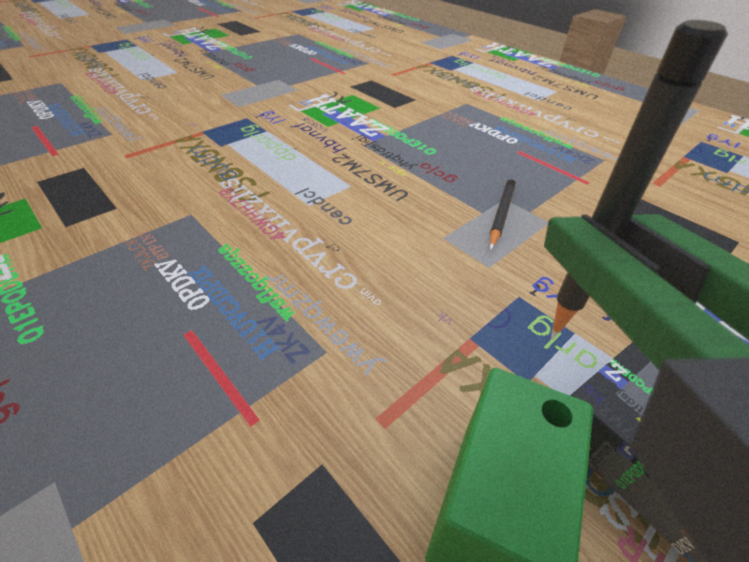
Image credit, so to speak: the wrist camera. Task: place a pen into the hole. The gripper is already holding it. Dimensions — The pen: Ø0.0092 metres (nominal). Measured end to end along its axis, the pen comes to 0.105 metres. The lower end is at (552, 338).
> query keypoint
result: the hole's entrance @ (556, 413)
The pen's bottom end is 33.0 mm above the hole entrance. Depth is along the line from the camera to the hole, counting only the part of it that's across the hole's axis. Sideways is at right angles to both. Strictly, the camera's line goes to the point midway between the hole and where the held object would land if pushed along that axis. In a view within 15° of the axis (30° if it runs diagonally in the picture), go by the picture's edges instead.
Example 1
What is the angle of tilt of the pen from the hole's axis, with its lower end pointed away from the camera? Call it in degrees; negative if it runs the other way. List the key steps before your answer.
If it were straight, the pen would be seen about 44° from end-on
It's seen about 42° from end-on
Its back end leans 44 - 42 = 2° closer to the camera, so its lower end points farther from the camera
Answer: 2
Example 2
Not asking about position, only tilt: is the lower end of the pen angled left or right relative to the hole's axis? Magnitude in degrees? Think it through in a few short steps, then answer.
Lower end at (552, 338)
50 mm back along its center line: (602, 235)
If it were straight, that would be at (608, 234)
The difference has a component of 4.6 px left
At about 3.75 px/mm, that's 4.6 / 3.75 = 1.2 mm
Its back end leans asin(1.2 / 50) = 1° that way, so its lower end points right
Answer: 1° right
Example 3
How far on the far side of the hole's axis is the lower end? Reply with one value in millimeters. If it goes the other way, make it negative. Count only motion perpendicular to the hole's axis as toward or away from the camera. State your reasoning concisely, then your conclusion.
Lower end at (552, 338), hole at (556, 413)
Gap along the axis ≈ 33.0 mm
Pushed straight in, it lands at (527, 385)
Its miss has a component of 7.7 px farther from the camera
Scale that way ≈ 1.92 px/mm
Offset = 7.7 / 1.92 = 4.0 mm
Answer: 4.0
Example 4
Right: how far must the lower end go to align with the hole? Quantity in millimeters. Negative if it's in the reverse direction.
15.1
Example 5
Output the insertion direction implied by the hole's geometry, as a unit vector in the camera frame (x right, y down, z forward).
[-0.03, 0.72, 0.70]
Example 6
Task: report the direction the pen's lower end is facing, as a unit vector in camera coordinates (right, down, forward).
[0.01, 0.71, 0.71]
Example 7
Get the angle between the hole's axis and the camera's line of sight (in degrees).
36
